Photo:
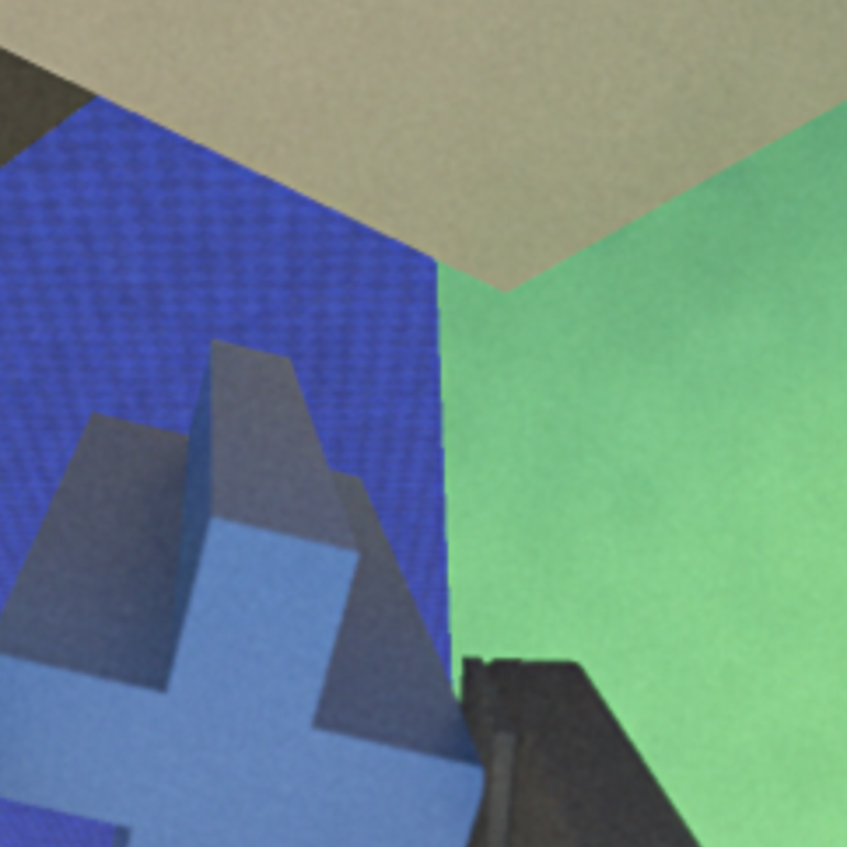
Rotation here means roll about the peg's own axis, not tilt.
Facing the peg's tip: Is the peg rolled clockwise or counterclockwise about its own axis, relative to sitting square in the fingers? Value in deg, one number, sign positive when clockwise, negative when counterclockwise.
-12
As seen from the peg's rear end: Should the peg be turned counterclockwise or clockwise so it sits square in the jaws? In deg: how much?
12 degrees counterclockwise
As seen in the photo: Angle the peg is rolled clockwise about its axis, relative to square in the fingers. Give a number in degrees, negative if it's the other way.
12
